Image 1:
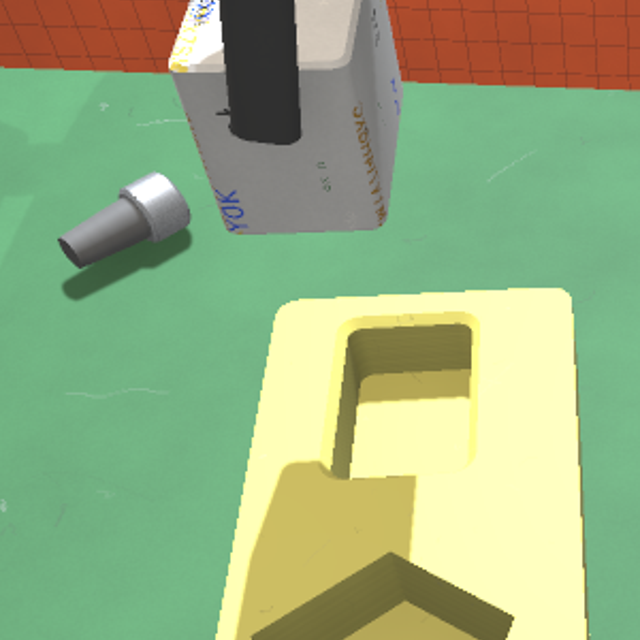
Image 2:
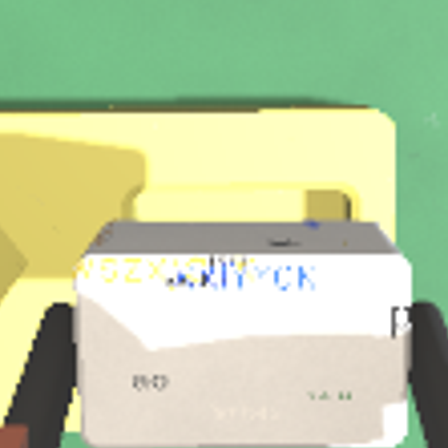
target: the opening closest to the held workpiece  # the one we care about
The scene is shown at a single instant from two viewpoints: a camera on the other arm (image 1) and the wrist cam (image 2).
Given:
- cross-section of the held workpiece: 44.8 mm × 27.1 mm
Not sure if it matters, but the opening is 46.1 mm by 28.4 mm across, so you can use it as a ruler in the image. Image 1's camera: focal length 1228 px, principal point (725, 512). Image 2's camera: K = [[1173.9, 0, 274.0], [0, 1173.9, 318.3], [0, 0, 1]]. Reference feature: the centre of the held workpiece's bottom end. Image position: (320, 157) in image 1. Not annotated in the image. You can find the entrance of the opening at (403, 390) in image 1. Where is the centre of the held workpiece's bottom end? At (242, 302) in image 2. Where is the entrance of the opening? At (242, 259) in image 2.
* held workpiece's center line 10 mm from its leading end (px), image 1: (307, 108)
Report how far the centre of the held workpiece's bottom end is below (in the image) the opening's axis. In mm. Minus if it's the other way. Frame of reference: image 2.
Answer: -4.4
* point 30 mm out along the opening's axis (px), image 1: (377, 283)
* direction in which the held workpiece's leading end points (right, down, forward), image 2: [-0.03, -0.24, 0.97]
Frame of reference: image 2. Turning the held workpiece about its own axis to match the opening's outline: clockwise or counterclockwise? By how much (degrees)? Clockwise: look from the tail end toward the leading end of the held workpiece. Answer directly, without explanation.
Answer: 1 degree counterclockwise
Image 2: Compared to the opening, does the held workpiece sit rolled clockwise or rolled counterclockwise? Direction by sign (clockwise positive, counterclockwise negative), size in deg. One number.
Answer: 1
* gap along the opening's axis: 59.6 mm
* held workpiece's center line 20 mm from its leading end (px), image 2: (243, 333)
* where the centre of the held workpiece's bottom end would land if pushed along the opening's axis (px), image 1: (383, 391)
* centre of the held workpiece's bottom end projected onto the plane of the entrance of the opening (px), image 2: (242, 238)
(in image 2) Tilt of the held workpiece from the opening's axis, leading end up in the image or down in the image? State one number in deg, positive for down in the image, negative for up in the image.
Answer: 0
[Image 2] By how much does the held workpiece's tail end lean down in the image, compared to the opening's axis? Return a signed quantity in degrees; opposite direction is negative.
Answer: 0
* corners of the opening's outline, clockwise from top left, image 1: (346, 322), (471, 316), (466, 464), (327, 473)
